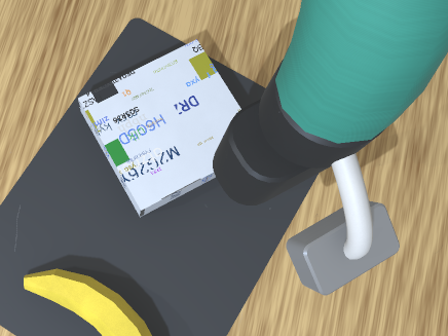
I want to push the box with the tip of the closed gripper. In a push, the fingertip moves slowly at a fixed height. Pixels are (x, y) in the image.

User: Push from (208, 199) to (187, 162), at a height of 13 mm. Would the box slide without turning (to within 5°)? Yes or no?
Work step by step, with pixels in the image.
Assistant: In the image, it goes mostly up.
The center of mass is at (168, 127).
The push's line passes through the center of mass.
Pushing up, through the center of mass, slides it with almost no turn.
Answer: Yes
